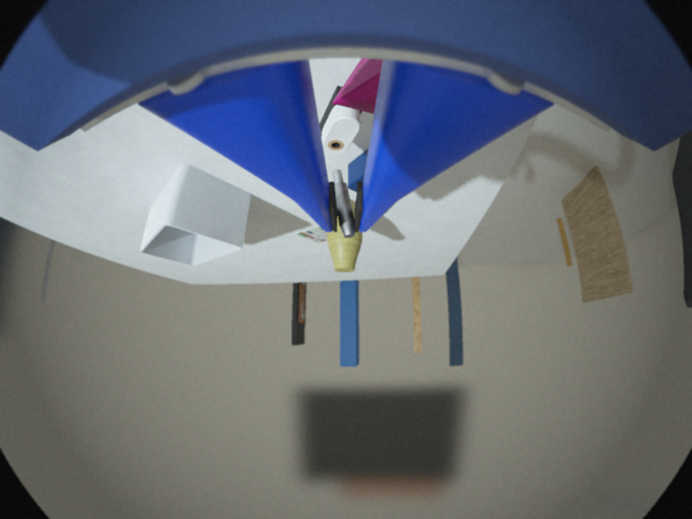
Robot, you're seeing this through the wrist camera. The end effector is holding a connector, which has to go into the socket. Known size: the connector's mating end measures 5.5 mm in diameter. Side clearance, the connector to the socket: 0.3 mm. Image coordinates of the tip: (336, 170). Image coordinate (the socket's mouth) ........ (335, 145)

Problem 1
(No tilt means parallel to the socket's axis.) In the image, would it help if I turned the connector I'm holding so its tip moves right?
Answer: Yes
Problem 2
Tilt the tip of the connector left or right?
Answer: Right
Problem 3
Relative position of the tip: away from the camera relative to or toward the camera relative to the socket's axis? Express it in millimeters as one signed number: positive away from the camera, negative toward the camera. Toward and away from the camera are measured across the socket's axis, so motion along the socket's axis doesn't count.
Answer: -3
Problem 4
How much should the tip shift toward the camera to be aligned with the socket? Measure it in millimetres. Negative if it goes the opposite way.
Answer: -3
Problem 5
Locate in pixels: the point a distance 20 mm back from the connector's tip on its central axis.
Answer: (342, 199)
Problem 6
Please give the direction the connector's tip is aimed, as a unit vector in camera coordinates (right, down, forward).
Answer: [-0.18, -0.95, 0.25]
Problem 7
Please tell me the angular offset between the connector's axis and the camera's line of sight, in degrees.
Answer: 54.9
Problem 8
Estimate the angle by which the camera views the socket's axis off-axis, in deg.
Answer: 48.0
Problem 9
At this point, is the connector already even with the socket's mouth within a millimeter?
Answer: No
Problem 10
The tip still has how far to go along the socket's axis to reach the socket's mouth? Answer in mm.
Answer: 23 mm
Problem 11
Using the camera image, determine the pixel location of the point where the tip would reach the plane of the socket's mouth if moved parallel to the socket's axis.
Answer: (337, 142)
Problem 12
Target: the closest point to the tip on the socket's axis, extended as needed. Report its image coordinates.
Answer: (335, 173)
